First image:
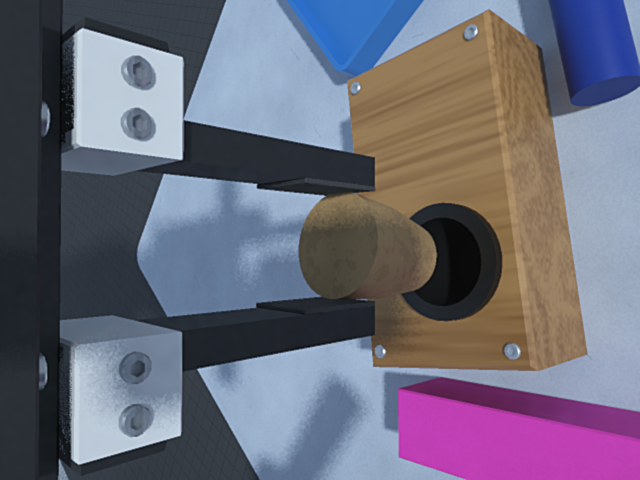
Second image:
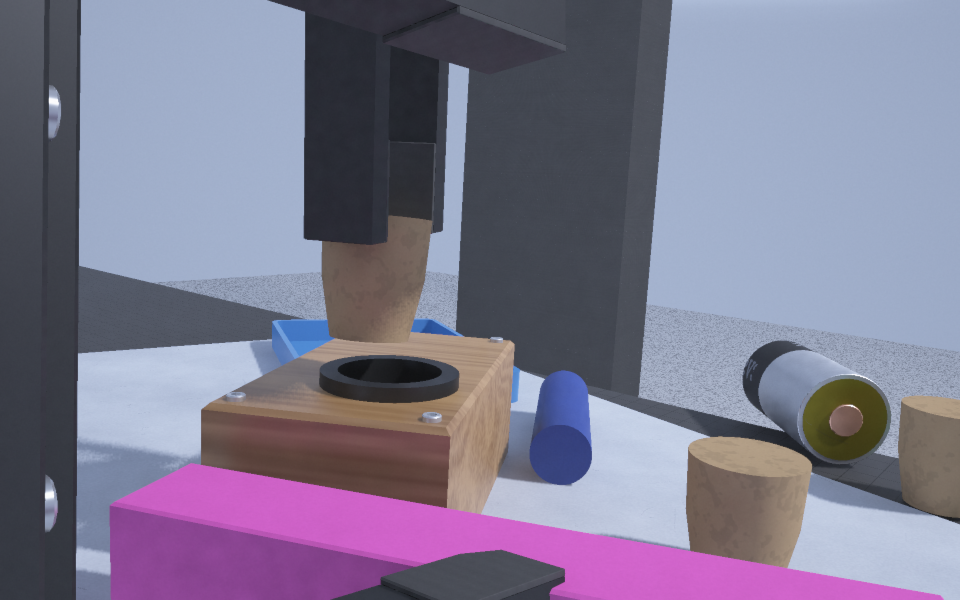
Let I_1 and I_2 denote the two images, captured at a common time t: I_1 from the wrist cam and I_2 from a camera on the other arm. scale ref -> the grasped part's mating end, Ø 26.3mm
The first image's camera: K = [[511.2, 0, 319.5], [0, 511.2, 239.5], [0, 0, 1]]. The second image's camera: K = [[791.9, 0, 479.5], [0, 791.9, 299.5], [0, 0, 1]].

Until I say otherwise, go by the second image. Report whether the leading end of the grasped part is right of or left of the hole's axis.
left

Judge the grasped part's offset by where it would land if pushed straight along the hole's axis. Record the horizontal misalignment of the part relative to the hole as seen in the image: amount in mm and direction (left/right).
5.7 mm left

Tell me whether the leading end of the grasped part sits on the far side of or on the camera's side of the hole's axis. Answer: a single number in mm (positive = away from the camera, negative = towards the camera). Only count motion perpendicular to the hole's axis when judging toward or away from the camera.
3.7

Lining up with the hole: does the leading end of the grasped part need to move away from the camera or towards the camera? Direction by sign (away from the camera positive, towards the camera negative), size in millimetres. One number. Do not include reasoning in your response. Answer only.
-3.7

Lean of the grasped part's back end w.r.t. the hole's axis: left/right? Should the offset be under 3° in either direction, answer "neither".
neither

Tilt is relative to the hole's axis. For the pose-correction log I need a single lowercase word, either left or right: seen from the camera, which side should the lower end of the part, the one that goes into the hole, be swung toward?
right

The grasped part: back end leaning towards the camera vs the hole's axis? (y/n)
no

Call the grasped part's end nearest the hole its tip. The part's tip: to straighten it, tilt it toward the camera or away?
Away, by 5°.
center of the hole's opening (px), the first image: (440, 261)
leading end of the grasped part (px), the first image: (407, 257)
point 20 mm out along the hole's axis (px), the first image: (400, 260)
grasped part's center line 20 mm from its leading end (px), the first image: (363, 249)
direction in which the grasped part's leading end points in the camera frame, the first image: [0.71, 0.13, 0.69]
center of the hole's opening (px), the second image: (390, 370)
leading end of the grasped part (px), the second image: (369, 337)
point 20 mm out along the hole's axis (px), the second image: (393, 292)
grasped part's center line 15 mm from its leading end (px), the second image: (373, 279)
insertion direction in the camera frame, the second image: [-0.05, 0.99, 0.14]
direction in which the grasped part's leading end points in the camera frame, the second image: [-0.08, 1.00, 0.06]
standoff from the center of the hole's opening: 7.5 mm
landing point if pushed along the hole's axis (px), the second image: (368, 366)
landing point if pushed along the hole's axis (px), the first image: (421, 258)

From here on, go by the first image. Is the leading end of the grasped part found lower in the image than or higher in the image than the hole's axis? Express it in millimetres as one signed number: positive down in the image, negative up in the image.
-0.9
